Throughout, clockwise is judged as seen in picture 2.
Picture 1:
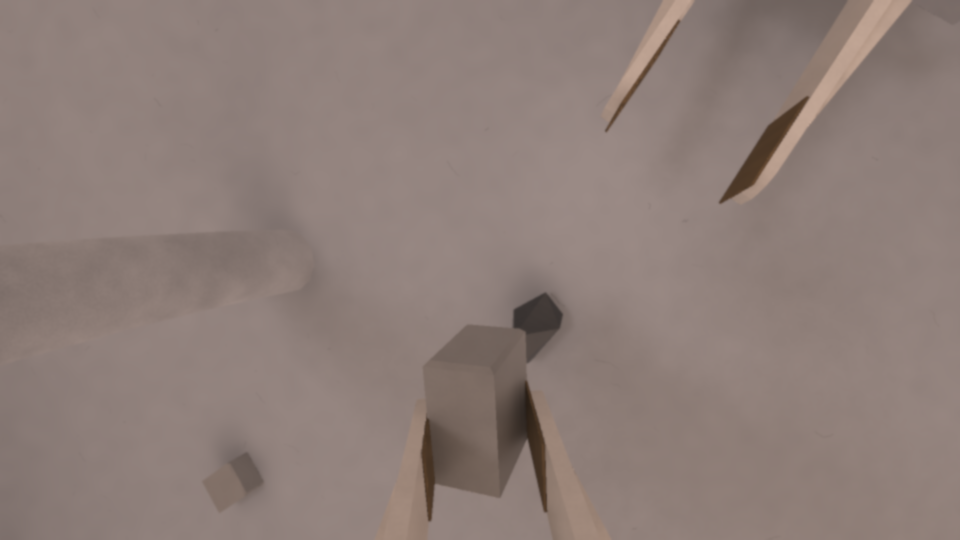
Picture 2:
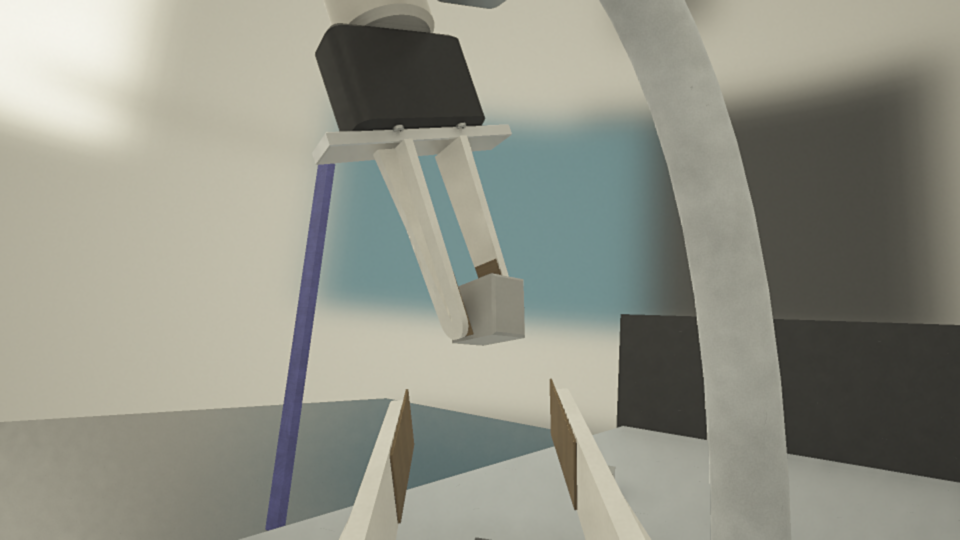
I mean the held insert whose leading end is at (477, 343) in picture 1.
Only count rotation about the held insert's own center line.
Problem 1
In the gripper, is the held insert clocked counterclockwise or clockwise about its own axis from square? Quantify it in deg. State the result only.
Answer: clockwise, 23°
